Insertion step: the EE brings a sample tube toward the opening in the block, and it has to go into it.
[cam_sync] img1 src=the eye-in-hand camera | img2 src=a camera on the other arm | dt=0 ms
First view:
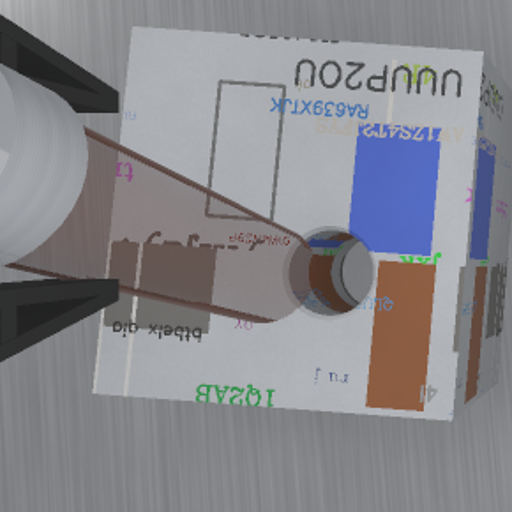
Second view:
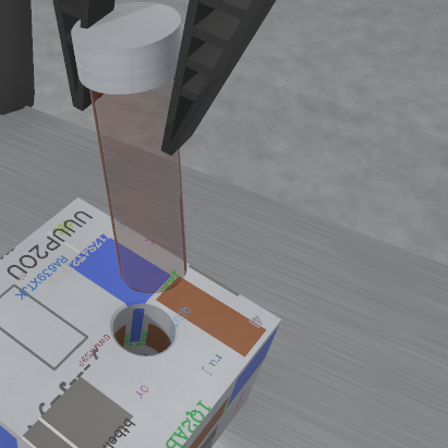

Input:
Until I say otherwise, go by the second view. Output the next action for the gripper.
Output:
Swing the sample tube's rear end 11° right and 4° closer to the camera, pivoting on its leading end. Then push it straight in.

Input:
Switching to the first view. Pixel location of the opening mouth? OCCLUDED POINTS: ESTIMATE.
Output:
(329,272)

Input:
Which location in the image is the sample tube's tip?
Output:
(269,275)

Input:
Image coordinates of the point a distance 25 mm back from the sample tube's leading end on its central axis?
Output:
(208,253)

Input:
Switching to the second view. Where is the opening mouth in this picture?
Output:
(144,327)

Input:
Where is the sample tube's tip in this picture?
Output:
(153,270)

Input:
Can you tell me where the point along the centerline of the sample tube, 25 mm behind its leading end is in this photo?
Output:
(147,216)

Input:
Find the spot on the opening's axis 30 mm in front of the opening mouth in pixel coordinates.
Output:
(151,278)

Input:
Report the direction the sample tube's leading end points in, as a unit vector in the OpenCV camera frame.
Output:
[0.14, 0.72, 0.68]

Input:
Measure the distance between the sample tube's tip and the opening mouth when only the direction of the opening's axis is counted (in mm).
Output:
34.5

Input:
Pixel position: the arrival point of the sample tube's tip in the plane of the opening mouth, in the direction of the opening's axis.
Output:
(144,327)

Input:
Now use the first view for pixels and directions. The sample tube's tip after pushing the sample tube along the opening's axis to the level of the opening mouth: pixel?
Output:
(329,273)

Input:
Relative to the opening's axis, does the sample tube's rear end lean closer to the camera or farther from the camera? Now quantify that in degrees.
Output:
1° farther

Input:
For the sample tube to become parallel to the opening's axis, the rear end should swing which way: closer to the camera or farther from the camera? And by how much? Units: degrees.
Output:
1° closer
